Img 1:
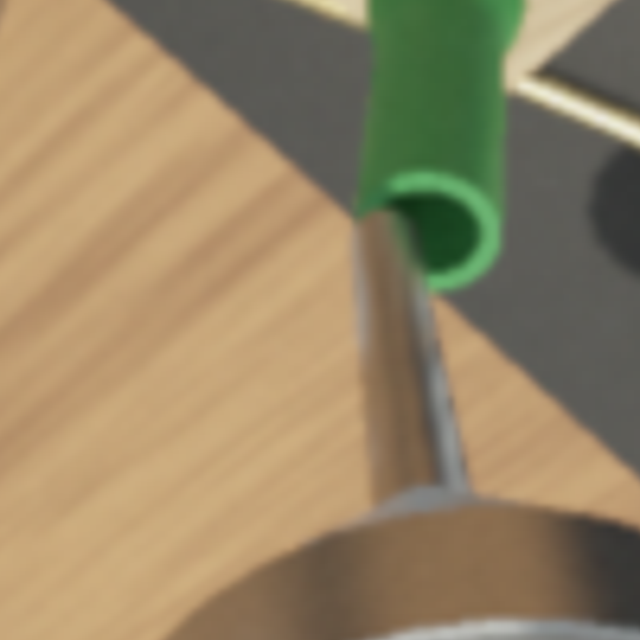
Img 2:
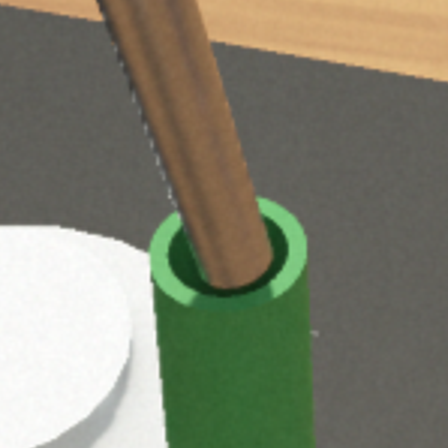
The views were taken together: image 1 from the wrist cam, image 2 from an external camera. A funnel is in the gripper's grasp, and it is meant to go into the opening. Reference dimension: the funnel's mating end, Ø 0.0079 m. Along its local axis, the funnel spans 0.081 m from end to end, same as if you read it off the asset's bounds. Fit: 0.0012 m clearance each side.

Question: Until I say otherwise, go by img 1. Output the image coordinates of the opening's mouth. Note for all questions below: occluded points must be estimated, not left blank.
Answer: [426, 233]

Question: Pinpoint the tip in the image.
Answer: [383, 241]

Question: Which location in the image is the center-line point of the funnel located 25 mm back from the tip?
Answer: [406, 394]

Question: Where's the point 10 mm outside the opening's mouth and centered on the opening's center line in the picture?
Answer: [420, 301]

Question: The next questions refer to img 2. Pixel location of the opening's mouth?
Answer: [228, 251]

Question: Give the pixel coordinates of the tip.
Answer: [235, 260]

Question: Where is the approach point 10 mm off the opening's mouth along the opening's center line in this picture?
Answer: [222, 169]

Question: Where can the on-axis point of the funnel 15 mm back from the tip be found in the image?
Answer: [191, 131]

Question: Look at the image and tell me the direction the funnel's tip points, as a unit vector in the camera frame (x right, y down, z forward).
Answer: [0.18, 0.80, 0.58]

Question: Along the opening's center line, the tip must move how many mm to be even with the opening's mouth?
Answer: 3.1 mm

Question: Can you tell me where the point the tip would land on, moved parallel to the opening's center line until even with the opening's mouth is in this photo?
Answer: [237, 284]

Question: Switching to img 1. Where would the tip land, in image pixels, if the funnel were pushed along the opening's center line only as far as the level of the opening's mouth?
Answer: [385, 220]

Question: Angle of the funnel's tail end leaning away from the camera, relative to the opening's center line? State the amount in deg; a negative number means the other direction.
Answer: -9

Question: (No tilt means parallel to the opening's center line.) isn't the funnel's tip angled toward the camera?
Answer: no

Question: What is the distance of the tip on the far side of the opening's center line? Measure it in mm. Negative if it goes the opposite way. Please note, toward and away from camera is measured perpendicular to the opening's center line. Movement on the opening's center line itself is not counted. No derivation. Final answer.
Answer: -1.0

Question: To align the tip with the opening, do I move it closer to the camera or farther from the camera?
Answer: Farther

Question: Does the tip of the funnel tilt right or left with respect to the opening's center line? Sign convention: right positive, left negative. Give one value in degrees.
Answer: -7

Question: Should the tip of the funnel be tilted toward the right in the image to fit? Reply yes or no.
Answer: yes
